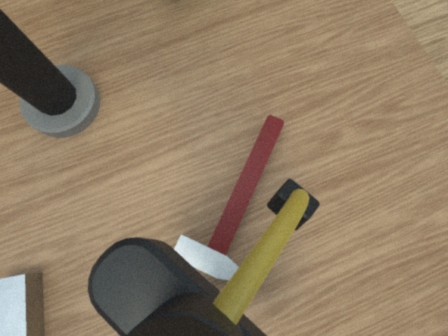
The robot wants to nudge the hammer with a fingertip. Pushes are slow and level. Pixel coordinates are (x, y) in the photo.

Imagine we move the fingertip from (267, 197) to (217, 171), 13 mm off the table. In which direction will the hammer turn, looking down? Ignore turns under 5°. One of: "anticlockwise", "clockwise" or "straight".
anticlockwise

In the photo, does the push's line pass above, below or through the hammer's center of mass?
Above it

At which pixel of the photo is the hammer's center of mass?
(213, 251)

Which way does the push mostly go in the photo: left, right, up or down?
left
